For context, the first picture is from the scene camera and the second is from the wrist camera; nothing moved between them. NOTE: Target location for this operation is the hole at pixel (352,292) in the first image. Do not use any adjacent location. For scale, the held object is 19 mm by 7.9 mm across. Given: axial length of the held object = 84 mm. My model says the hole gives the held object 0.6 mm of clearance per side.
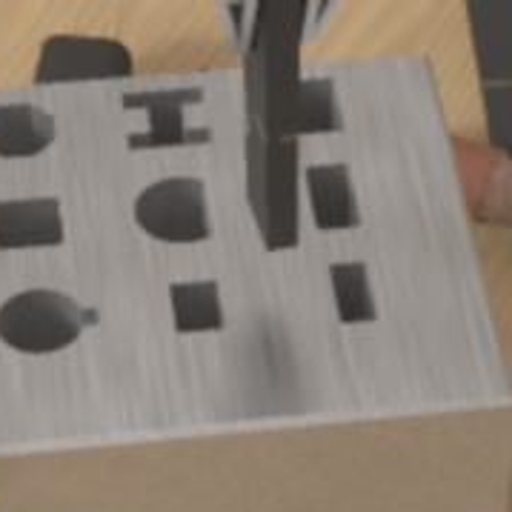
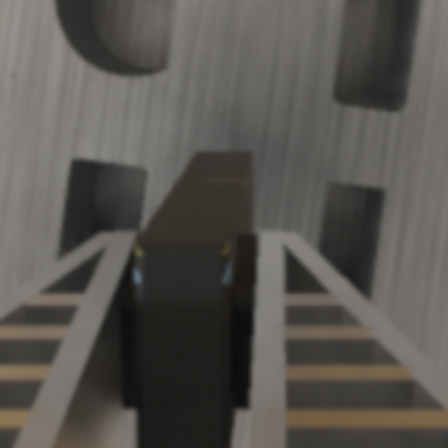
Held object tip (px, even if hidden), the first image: (272, 223)
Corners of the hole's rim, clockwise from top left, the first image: (328, 264), (364, 261), (377, 320), (340, 323)
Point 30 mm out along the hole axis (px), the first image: (355, 202)
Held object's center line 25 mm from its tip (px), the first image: (271, 145)
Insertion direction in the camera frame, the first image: [-0.05, 0.59, 0.81]
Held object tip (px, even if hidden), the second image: (224, 219)
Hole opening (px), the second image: (348, 249)
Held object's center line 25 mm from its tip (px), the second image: (216, 246)
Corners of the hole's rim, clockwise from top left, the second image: (328, 180), (386, 188), (368, 318), (310, 310)
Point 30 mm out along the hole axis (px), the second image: (358, 283)
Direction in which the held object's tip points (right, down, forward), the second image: [0.01, -0.03, 1.00]
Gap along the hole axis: 20.7 mm
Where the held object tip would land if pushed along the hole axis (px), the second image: (230, 201)
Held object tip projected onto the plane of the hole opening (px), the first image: (272, 285)

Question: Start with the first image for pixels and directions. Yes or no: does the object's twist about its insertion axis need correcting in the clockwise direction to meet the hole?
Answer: Yes

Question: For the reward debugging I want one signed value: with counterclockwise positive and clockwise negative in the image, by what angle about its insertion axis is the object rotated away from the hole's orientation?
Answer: 8°

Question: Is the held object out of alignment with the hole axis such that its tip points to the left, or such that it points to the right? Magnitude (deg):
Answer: 0 deg

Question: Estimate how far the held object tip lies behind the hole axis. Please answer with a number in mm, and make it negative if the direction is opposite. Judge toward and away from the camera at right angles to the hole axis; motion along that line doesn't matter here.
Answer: 2.0

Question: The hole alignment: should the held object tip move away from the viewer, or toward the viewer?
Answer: Toward

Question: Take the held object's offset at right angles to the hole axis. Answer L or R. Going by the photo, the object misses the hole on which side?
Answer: L

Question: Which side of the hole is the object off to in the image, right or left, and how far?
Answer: Left, 19.5 mm
